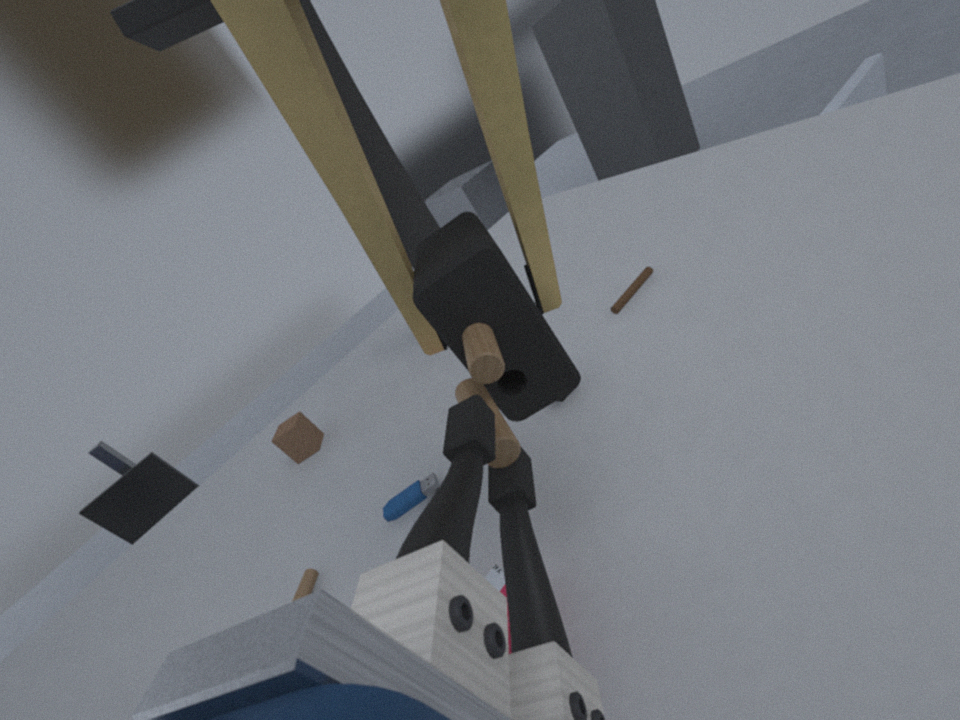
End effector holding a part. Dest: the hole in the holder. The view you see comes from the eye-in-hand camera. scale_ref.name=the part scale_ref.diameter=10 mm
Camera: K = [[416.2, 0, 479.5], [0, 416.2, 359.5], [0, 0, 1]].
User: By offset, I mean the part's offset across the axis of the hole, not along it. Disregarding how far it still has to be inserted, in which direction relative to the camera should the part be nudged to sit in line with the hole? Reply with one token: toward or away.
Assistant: away
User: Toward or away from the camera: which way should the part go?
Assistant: Away from the camera
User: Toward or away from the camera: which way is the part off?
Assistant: Toward the camera
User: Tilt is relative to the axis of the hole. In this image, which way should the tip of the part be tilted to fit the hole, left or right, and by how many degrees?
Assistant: Right, 10 degrees
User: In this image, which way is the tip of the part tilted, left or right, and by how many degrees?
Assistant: Left, 10 degrees
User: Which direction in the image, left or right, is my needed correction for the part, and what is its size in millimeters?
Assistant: Right, 14.4 mm
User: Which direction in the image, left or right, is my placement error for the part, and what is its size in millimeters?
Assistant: Left, 14.4 mm
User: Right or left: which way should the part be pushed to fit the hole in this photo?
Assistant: It should be pushed to the right.
